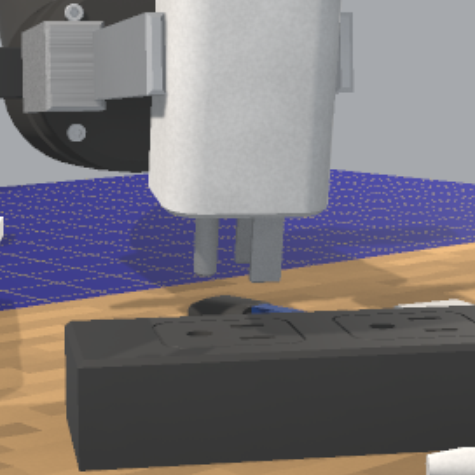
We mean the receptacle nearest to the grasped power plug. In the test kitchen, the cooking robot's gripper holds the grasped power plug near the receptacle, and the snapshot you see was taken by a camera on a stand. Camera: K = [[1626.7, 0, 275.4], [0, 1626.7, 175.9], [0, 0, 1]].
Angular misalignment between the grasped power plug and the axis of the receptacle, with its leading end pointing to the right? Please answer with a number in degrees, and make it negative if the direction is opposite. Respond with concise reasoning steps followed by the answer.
Leading end at (232, 272)
50 mm back along its center line: (245, 32)
If it were straight, that would be at (231, 28)
The difference has a component of 14.1 px to the right
At about 4.99 px/mm, that's 14.1 / 4.99 = 2.8 mm
Its back end leans asin(2.8 / 50) = 3° that way, so its leading end points to the left
Answer: -3
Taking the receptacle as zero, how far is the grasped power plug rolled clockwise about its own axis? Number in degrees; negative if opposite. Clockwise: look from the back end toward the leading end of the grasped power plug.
-4
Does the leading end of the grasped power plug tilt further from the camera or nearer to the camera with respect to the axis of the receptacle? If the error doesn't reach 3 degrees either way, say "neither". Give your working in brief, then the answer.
If it were straight, the grasped power plug would be seen about 81° from end-on
It's seen about 72° from end-on
Its back end leans 81 - 72 = 9° nearer to the camera, so its leading end points further from the camera
Answer: Further
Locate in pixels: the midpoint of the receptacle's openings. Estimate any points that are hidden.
(227, 332)
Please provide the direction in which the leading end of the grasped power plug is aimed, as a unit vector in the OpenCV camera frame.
[-0.06, 0.97, 0.24]
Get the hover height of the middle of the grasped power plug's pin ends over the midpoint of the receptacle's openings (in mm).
12.4 mm
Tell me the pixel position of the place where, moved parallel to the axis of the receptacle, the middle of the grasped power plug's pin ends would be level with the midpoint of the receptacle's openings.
(233, 332)
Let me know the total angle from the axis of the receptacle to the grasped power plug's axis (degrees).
9 degrees
